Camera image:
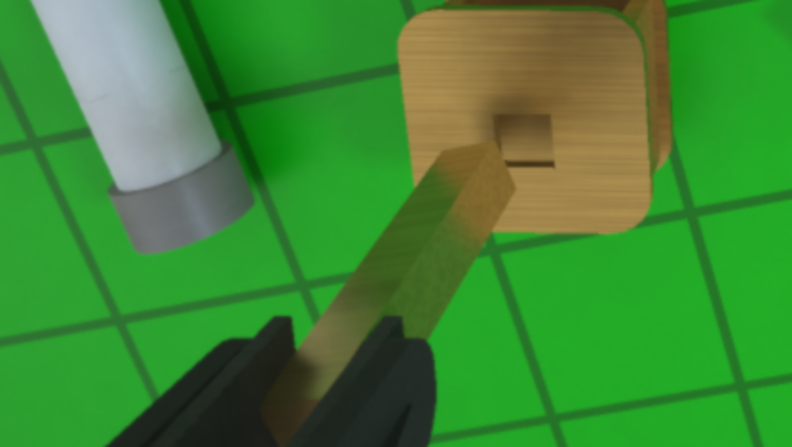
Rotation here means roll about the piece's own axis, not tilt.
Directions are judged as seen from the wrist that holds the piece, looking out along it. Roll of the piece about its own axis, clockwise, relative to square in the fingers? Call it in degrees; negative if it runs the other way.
-15
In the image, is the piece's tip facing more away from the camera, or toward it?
Away
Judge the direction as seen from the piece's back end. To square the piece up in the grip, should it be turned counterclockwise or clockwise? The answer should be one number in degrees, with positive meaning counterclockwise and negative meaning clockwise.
-15
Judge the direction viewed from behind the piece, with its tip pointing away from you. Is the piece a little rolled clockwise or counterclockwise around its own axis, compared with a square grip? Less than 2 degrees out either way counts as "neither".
Counterclockwise
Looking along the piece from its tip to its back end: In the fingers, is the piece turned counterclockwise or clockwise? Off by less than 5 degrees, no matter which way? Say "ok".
Clockwise
